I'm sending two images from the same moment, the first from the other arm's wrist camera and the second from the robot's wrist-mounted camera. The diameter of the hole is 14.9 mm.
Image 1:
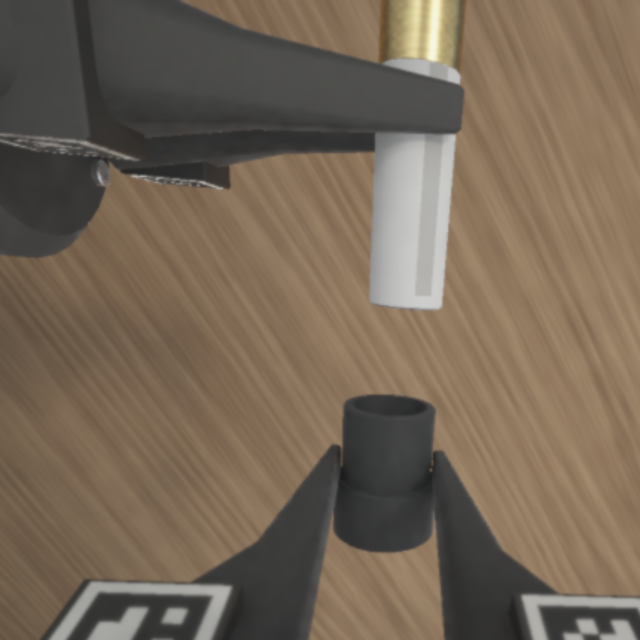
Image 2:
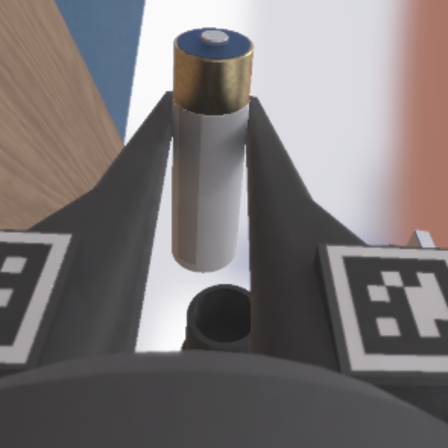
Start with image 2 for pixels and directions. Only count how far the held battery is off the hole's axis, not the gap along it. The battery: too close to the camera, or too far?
Too far
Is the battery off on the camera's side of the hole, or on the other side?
the other side
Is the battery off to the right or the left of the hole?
It's off to the left.
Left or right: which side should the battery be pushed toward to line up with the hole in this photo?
right
